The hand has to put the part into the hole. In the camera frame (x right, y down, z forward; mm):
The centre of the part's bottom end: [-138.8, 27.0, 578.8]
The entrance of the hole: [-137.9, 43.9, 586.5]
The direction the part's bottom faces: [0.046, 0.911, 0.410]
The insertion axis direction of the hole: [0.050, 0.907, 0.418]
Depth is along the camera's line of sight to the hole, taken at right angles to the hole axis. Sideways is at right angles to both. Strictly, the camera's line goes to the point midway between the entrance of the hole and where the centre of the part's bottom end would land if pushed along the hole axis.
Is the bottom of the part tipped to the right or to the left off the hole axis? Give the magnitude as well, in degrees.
0°

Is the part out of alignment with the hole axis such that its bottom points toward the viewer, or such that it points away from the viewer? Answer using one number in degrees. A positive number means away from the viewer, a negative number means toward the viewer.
0

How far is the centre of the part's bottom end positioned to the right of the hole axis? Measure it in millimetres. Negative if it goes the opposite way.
0.0
